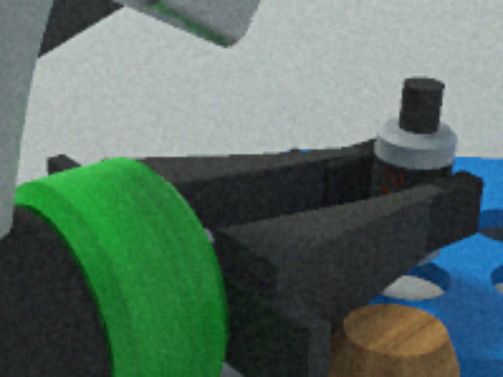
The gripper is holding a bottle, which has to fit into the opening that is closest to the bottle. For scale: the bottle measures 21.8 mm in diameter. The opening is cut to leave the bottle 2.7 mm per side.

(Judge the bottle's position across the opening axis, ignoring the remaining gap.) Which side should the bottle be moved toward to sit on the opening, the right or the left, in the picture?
right
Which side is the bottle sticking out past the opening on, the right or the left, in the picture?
left
